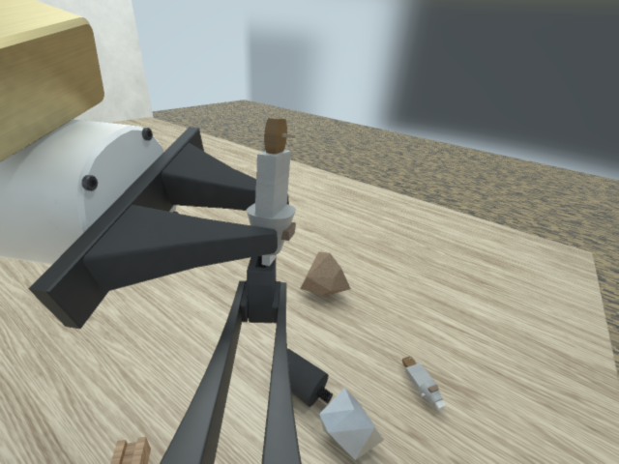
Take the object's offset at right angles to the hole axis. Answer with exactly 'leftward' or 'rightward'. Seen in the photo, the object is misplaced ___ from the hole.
rightward
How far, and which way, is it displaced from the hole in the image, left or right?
3 mm right
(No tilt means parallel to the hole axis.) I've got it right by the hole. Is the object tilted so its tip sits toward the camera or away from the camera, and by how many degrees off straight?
Tip toward the camera, 4°
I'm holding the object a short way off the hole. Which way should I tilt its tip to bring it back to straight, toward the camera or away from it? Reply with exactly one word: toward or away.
away
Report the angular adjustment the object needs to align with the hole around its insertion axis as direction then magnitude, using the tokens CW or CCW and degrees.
CCW 14
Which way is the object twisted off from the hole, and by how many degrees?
Clockwise, 14°
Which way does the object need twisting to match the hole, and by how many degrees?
Counterclockwise, 14°
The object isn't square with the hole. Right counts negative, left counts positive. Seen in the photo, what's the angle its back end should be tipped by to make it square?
3°
